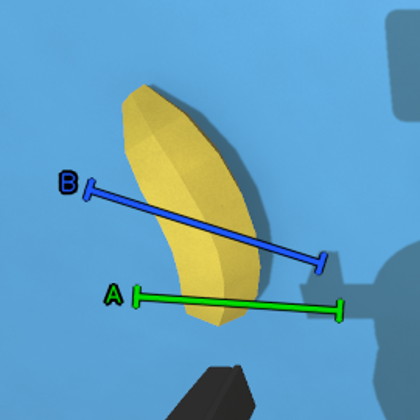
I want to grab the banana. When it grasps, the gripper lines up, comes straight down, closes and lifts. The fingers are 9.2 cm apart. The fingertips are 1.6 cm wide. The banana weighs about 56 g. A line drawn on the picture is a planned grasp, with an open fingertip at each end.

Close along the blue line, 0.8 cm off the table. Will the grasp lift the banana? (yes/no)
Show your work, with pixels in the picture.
Open fingertips: [89, 189] and [321, 263]
Way in: clear.
The fingers overlap it by 2.1 cm from their tips.
Width at the pads: 3.9 cm
Once gripped, the pads press on it head-on.
Weight: about 56 g
Center of mass: [204, 230], 0.5 cm horizontally from the middle of where it's gripped
The pads can hold that.
Answer: yes
